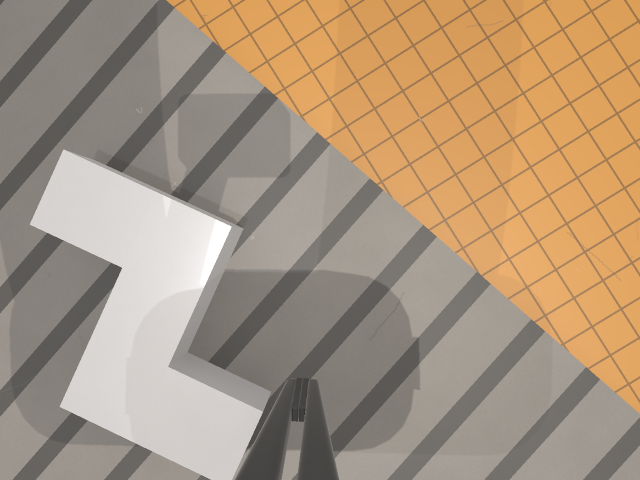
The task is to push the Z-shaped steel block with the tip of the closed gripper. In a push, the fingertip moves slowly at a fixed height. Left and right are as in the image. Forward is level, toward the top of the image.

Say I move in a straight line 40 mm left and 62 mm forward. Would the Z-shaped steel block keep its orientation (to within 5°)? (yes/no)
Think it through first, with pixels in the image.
The push goes from (302, 384) to (184, 200).
In the image, it goes mostly up.
The center of mass is at (156, 312). Projected to the push's height, it's at (150, 314).
The push's line passes right of the center of mass.
Pushing up, right of the center of mass, turns it counterclockwise.
Answer: no

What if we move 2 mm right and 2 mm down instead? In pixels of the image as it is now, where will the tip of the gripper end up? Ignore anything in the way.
(309, 382)
